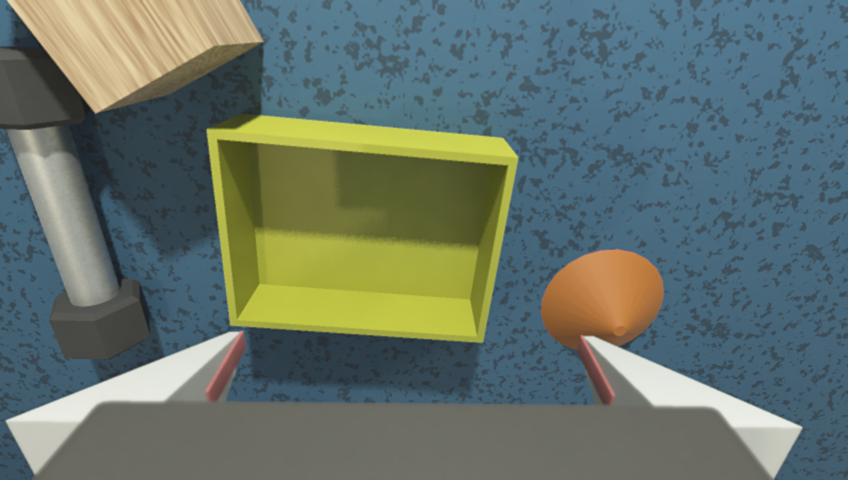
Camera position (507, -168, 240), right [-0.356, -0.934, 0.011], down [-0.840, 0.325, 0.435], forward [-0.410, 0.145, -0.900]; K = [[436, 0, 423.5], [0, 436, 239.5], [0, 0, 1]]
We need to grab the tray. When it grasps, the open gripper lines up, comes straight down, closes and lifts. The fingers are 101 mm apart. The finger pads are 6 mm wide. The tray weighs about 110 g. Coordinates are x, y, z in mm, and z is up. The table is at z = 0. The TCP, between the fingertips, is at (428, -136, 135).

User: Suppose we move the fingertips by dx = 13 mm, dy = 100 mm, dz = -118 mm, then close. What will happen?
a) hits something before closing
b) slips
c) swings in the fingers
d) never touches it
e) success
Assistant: e
